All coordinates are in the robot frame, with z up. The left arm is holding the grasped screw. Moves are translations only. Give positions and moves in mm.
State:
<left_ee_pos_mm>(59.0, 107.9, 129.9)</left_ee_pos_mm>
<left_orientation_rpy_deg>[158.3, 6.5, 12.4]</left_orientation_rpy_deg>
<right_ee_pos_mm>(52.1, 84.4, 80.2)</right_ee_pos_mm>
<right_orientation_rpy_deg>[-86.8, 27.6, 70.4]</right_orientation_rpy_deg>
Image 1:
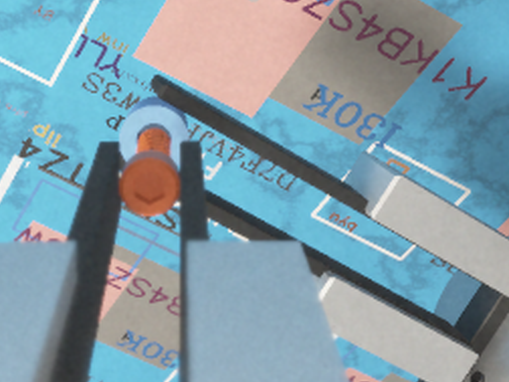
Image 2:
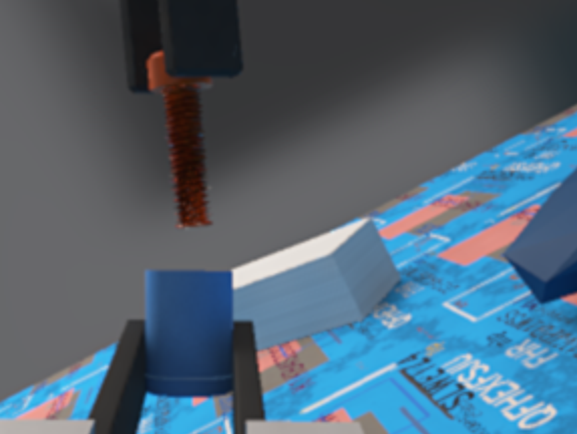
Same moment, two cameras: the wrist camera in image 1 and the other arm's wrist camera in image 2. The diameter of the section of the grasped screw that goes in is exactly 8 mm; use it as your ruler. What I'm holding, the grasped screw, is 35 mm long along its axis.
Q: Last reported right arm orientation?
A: [-86.8, 27.6, 70.4]
